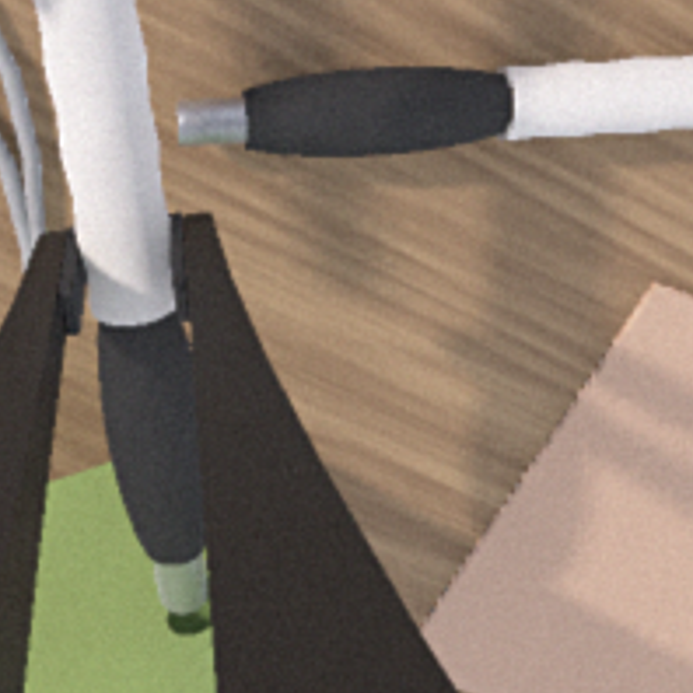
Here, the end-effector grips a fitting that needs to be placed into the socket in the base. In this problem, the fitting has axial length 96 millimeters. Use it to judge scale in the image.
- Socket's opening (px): [193, 612]
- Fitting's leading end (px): [184, 595]
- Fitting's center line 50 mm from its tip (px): [134, 298]
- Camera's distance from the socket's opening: 15.6 cm
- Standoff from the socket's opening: 4 mm
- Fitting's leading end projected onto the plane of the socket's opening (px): [193, 613]
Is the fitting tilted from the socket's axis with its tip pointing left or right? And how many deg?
Left, 13.0°
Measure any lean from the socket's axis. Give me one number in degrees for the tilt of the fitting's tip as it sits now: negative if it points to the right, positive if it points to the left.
+13.0°
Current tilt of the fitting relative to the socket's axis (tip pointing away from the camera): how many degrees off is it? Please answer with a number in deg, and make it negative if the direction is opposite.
5.3
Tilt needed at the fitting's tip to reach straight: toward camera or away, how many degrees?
Toward, 5.3°
